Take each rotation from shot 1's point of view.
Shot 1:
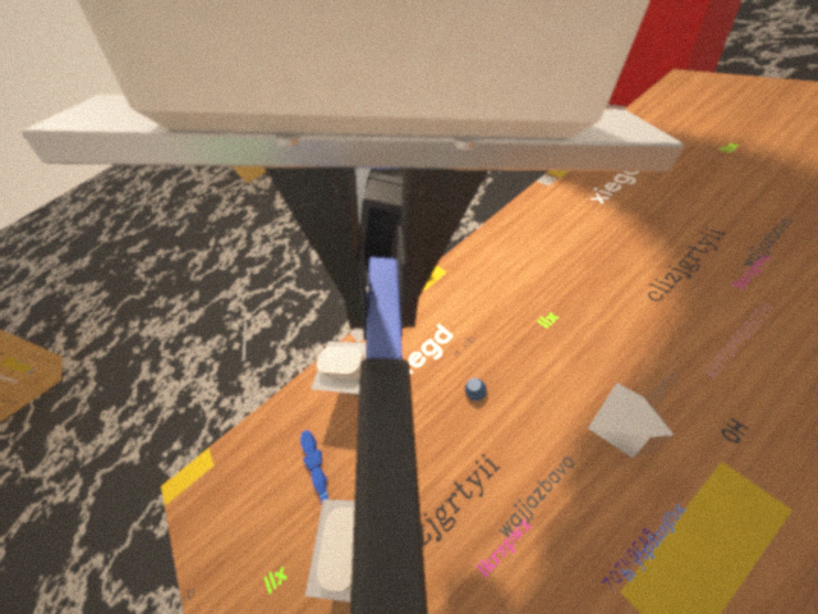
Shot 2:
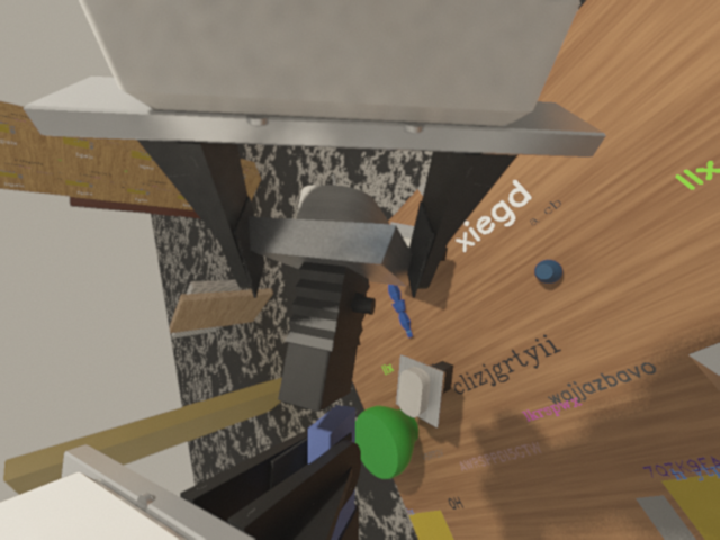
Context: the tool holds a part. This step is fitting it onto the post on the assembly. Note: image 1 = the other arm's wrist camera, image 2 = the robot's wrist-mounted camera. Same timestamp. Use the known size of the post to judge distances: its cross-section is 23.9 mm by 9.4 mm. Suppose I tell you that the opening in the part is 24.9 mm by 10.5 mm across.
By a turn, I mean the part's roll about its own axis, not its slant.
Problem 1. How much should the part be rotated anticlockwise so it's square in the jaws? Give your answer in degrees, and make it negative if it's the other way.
-22
